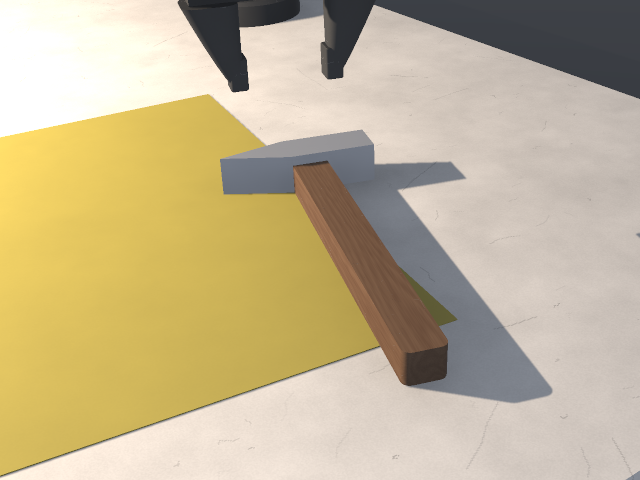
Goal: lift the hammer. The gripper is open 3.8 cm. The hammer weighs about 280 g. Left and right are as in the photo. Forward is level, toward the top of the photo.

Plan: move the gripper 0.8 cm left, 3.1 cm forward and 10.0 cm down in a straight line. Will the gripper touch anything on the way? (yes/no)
yes
